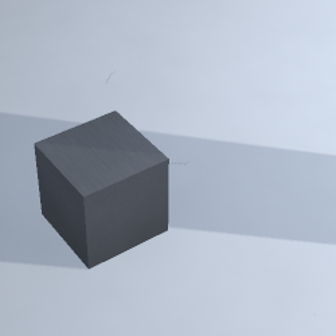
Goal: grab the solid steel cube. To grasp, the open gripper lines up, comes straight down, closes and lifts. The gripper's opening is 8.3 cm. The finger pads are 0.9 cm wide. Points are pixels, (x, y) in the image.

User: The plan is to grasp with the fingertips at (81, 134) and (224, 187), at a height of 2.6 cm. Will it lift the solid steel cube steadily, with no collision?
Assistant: No
